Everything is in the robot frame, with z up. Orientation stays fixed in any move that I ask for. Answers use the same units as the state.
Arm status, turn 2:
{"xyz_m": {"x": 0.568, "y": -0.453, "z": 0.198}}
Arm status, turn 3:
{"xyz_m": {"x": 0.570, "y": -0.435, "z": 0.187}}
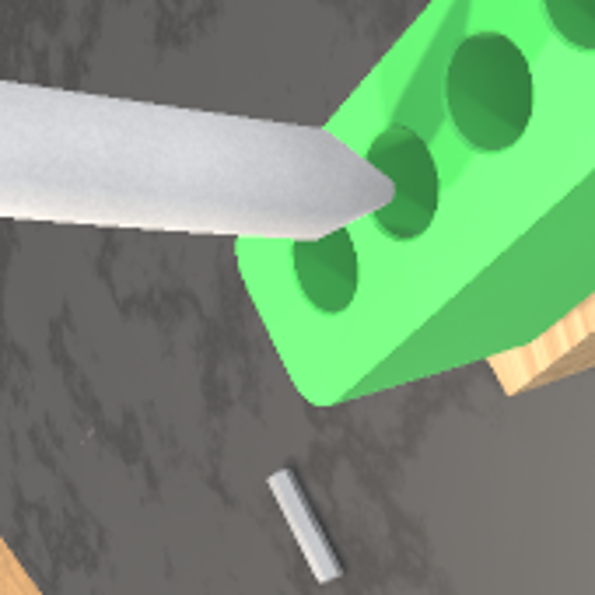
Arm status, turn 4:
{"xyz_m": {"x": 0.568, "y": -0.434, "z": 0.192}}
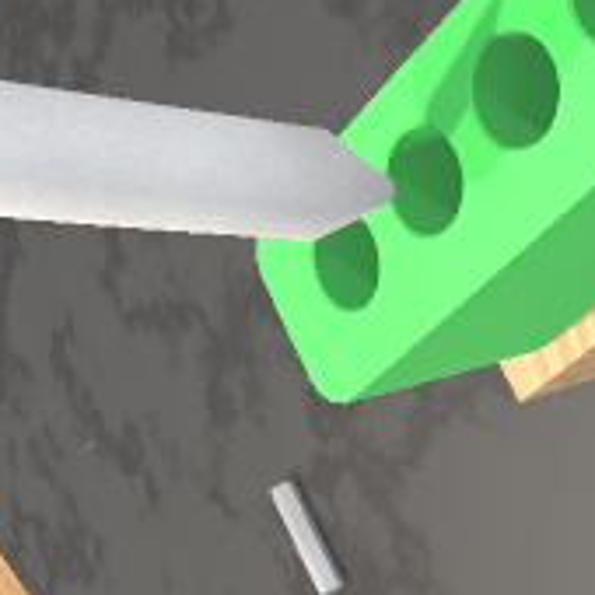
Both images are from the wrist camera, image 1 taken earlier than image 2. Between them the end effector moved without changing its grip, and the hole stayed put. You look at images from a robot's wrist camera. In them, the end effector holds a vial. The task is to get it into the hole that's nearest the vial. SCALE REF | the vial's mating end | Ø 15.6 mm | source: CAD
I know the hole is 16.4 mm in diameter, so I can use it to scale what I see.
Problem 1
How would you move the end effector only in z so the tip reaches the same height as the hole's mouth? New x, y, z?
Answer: {"x": 0.568, "y": -0.434, "z": 0.185}
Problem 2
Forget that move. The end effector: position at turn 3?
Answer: {"x": 0.570, "y": -0.435, "z": 0.187}
